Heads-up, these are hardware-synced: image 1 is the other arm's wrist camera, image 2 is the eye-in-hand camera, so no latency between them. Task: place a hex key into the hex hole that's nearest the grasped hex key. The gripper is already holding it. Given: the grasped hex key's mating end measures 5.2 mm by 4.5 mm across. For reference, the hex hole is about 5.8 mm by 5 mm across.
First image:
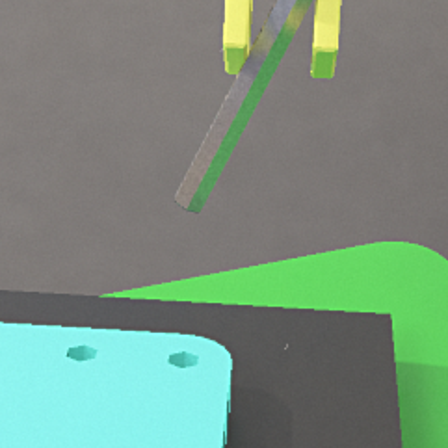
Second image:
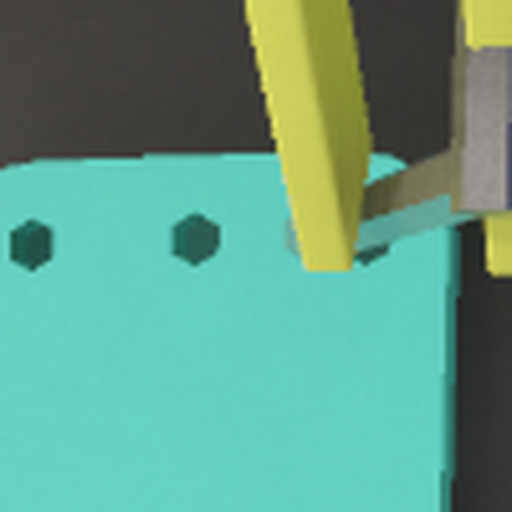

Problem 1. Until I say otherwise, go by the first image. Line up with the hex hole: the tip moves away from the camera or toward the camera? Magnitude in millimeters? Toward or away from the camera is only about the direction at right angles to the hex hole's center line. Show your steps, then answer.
Tip at (186, 205), hex hole at (183, 359)
Gap along the axis ≈ 29.3 mm
Pushed straight in, it lands at (183, 363)
Its miss has a component of 3.8 px toward the camera
Scale that way ≈ 3.0 px/mm
Offset = 3.8 / 3.0 = 1.3 mm
Answer: away, 1.3 mm
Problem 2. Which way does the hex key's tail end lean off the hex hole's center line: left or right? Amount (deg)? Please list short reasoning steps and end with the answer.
Tip at (186, 205)
30 mm back along its center line: (275, 35)
If it were straight, that would be at (191, 15)
The difference has a component of 85.0 px right
At about 6.82 px/mm, that's 85.0 / 6.82 = 12.5 mm
Its tail end leans asin(12.5 / 30) = 25° that way, so its tip points left
Answer: right, 25°
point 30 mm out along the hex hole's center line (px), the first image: (187, 197)
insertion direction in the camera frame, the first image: [-0.01, 0.85, 0.53]
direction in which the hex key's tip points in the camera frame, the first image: [-0.42, 0.76, 0.49]
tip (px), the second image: (310, 235)
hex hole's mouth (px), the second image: (365, 238)
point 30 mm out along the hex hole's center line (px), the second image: (307, 220)
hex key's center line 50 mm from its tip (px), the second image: (506, 168)
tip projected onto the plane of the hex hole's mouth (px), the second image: (366, 250)
